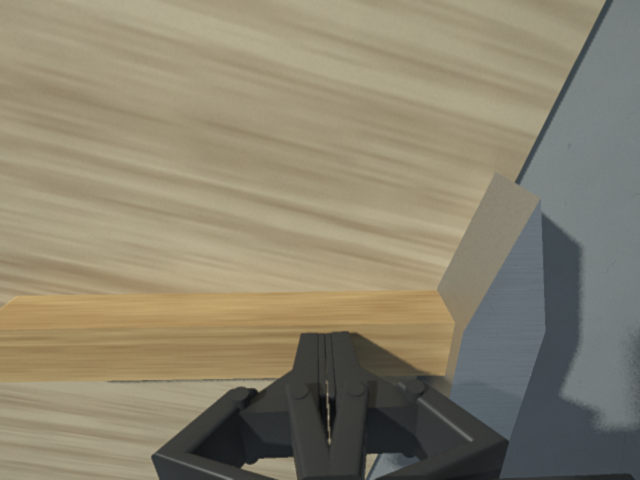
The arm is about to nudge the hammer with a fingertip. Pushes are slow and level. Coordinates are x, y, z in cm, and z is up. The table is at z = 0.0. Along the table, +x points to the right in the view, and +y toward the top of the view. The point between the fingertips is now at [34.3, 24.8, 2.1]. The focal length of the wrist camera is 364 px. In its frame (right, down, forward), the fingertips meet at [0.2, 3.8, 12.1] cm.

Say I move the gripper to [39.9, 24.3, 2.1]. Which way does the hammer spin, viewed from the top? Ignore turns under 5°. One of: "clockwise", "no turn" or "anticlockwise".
no turn
